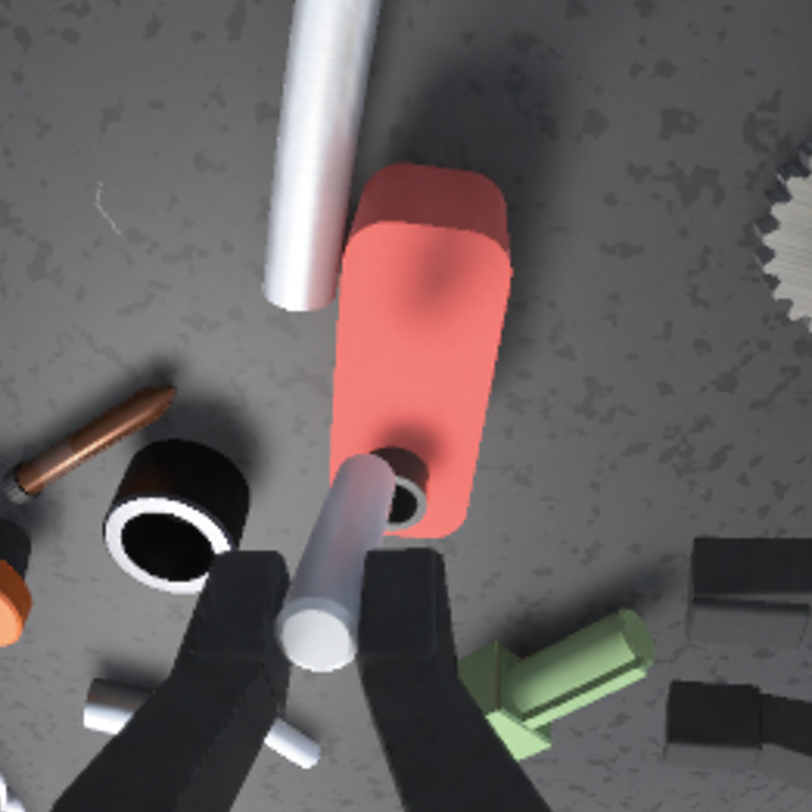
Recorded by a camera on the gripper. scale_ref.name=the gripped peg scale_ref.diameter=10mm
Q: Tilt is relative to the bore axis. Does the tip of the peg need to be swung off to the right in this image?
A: No.
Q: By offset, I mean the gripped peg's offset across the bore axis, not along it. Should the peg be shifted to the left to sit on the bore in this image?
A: No
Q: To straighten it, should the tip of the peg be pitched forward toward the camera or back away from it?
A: The tip should be pitched forward toward the camera.
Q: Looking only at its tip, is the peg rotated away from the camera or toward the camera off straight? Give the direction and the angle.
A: Away from the camera, 18°
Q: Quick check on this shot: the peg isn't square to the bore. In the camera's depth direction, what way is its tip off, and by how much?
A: Away from the camera, 18°
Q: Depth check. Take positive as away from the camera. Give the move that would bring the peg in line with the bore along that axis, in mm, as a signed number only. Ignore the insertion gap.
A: +18.0
